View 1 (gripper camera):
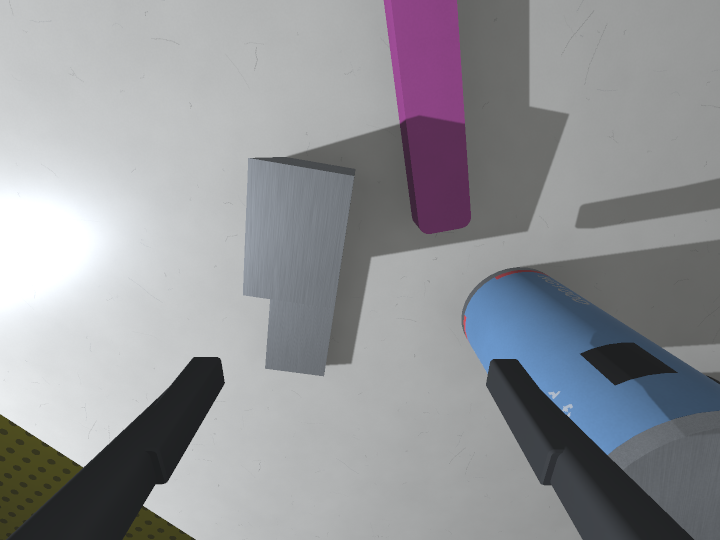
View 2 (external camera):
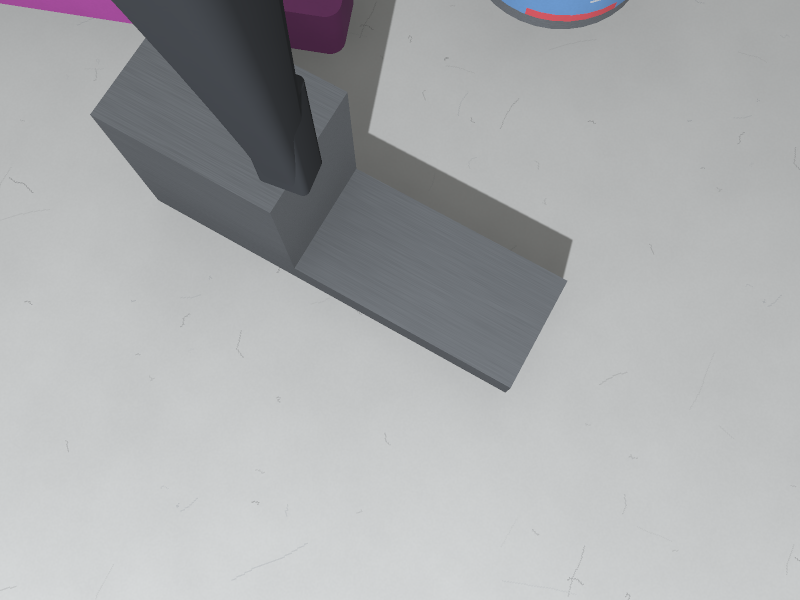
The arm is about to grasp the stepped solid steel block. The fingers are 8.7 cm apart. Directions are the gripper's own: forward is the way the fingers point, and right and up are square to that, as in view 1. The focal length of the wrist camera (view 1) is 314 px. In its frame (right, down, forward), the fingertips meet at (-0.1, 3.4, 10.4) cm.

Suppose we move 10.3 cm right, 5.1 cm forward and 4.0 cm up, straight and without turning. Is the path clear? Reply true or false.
true

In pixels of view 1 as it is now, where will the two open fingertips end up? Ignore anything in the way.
(492, 222) and (687, 224)
